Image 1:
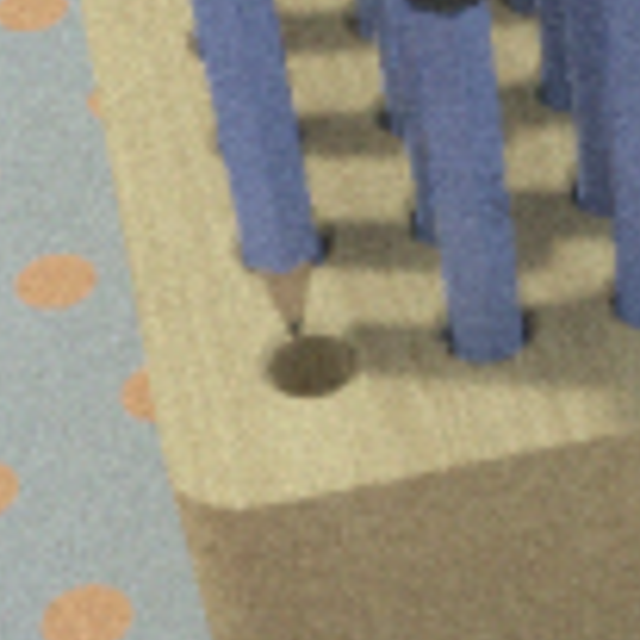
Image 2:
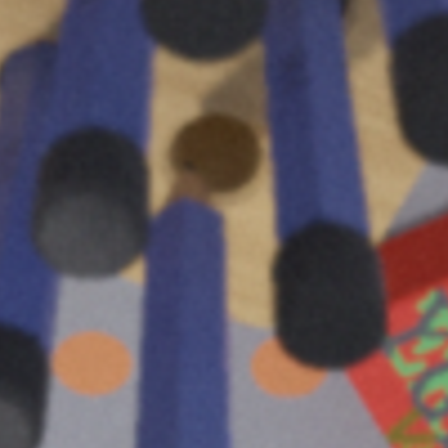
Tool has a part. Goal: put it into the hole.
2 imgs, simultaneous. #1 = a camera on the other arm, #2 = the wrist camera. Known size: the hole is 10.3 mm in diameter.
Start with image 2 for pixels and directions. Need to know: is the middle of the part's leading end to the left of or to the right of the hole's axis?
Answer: Left
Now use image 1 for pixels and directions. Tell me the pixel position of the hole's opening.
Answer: (312, 359)
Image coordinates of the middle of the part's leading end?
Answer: (296, 334)
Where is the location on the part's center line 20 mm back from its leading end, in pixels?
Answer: (271, 206)
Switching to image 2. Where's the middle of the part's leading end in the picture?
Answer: (188, 165)
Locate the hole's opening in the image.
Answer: (216, 159)
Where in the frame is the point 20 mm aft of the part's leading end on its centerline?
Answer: (187, 267)
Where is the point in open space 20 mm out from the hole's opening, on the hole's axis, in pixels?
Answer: (217, 260)
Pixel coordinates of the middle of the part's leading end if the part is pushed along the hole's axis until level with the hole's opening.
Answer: (188, 157)
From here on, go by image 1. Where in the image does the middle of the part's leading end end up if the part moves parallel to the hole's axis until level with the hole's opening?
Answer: (298, 345)
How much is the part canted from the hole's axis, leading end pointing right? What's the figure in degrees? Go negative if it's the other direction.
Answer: 0
